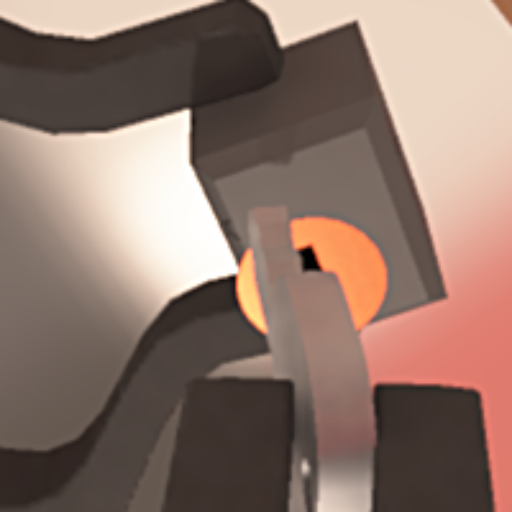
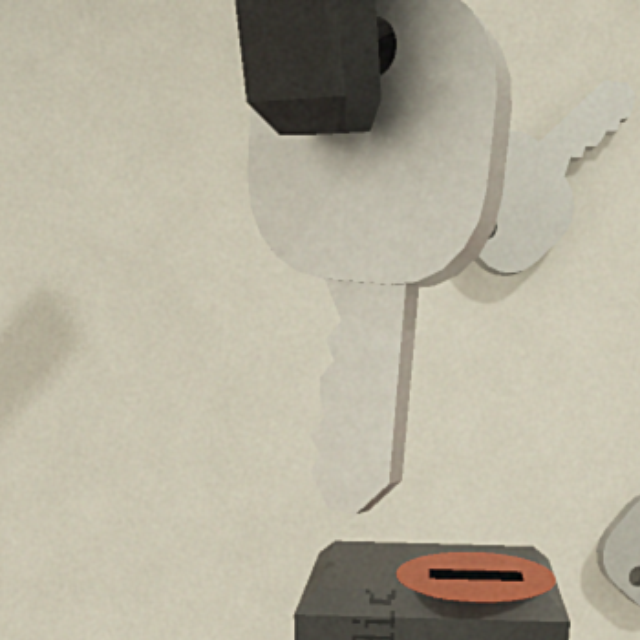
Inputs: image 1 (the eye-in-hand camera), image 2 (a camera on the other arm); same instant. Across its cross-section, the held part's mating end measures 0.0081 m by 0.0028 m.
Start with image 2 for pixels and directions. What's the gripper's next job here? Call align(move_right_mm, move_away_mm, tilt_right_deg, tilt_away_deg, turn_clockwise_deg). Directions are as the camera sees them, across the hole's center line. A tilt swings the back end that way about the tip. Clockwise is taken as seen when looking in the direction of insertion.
align(11.1, 0.6, -4, -5, -21)
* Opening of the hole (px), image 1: (312, 283)
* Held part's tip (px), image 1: (264, 220)
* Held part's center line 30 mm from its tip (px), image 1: (324, 446)
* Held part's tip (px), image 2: (349, 510)
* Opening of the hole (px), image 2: (476, 575)
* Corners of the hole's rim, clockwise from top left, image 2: (429, 569), (521, 571), (524, 582), (428, 579)
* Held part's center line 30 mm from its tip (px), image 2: (377, 115)
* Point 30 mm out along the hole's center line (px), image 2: (492, 199)
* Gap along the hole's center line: 5.7 mm
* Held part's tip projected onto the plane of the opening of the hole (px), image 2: (349, 574)
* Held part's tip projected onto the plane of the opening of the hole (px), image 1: (262, 189)
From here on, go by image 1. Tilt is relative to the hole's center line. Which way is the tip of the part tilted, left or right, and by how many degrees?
Left, 6 degrees
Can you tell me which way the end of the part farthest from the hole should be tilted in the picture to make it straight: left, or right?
Left
